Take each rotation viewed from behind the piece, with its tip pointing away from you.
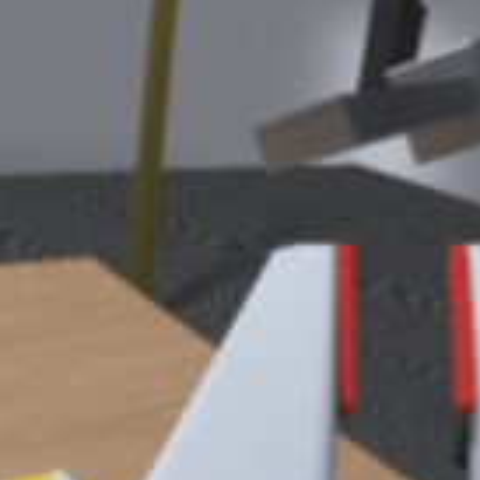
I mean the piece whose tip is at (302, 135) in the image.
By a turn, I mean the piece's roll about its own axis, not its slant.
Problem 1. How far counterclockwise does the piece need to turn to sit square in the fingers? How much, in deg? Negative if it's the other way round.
27
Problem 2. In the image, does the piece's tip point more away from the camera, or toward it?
Toward
